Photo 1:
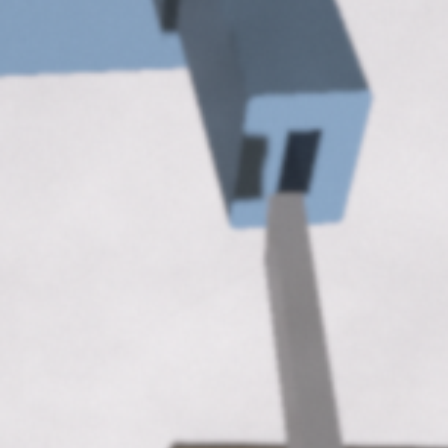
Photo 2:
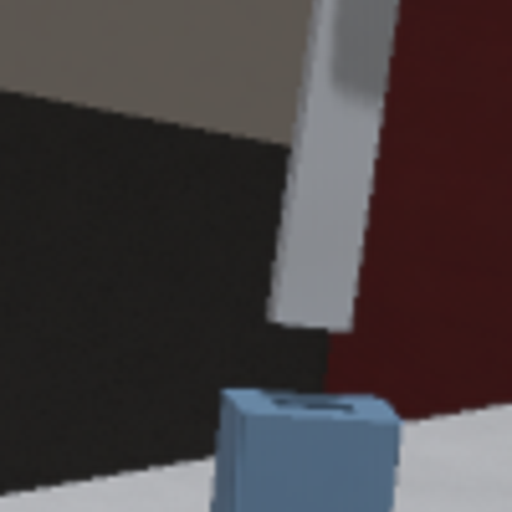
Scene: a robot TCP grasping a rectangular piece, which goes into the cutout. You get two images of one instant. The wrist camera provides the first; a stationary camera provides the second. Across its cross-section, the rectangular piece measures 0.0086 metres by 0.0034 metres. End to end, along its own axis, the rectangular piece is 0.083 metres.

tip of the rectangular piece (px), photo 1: [282, 227]
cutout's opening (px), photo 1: [298, 163]
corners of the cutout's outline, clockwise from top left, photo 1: [287, 130], [323, 129], [308, 194], [274, 196]
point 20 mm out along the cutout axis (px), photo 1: [342, 302]
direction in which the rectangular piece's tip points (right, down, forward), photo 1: [-0.01, -0.76, 0.65]
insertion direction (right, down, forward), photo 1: [-0.13, -0.79, 0.60]
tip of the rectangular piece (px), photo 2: [307, 325]
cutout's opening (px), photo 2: [312, 405]
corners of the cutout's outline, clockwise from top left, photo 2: [269, 399], [348, 404], [355, 411], [276, 406]
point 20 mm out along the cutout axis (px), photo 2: [332, 231]
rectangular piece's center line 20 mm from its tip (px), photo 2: [333, 150]
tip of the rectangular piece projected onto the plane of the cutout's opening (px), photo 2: [299, 398]
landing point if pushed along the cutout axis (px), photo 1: [266, 171]
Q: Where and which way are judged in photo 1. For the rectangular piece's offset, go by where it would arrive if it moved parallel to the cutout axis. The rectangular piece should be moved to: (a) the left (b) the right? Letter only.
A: b
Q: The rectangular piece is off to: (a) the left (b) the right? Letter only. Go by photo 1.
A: a
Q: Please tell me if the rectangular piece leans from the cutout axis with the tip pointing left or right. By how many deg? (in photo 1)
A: 5° right
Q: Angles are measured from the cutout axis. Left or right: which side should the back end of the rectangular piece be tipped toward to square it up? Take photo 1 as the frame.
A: Right
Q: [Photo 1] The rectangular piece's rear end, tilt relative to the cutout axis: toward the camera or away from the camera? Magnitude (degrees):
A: 6° toward
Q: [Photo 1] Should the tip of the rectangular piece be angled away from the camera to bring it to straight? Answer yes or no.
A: no
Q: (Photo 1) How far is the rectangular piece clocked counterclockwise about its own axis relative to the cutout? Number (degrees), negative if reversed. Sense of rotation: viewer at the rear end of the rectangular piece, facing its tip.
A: 4
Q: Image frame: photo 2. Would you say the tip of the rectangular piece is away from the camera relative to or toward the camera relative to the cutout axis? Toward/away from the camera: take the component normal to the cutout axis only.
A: away
